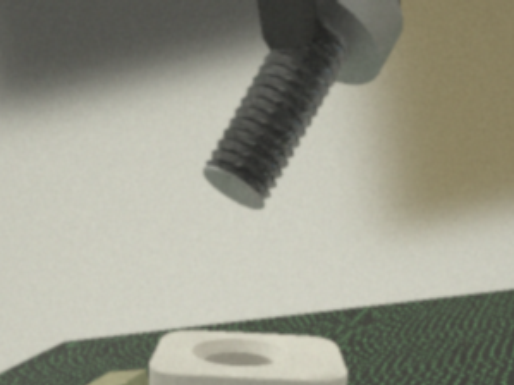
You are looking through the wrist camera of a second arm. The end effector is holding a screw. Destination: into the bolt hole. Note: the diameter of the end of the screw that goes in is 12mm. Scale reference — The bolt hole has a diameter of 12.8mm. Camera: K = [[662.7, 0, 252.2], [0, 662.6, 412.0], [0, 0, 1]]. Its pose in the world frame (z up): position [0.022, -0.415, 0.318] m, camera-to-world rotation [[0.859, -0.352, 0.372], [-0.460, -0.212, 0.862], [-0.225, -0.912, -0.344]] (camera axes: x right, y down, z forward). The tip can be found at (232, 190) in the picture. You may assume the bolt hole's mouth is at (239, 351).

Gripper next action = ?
Swing the screw's tail end 27 degrees left and 20 degrees closer to the camera, pivoting on its tip. Shift the screw 2.2 mm right and 1.1 mm closer to the camera. Then guide it straight in.
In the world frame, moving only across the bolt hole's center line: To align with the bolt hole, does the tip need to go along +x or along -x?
+x
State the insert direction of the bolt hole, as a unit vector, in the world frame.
[-0.23, 0.15, -0.96]
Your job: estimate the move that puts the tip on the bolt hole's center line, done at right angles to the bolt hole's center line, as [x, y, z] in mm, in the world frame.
[1.4, -2.0, -0.6]
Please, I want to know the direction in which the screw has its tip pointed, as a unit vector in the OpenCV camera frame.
[-0.49, 0.87, 0.02]
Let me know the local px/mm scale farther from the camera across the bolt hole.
1.6
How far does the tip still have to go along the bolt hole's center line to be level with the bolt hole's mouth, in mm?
26.9 mm
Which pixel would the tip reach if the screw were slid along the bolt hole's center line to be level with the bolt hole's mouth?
(226, 349)
